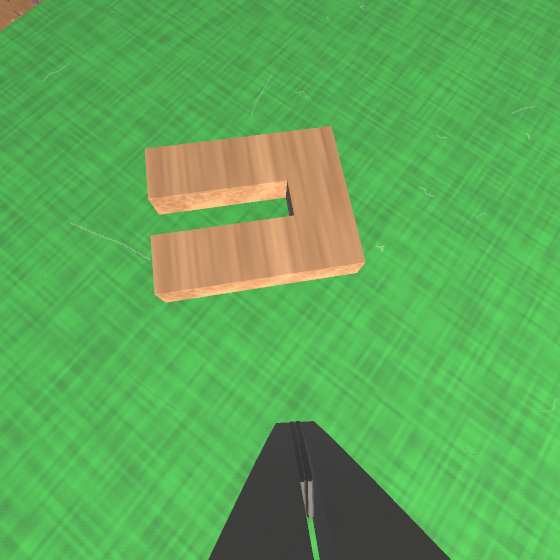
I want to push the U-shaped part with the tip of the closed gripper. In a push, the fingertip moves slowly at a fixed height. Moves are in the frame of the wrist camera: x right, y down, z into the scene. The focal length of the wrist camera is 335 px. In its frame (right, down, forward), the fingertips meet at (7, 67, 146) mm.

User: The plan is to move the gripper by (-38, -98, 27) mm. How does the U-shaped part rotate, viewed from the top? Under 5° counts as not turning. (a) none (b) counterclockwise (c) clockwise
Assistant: c

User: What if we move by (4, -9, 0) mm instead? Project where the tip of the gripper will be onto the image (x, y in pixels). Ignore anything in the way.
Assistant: (303, 413)
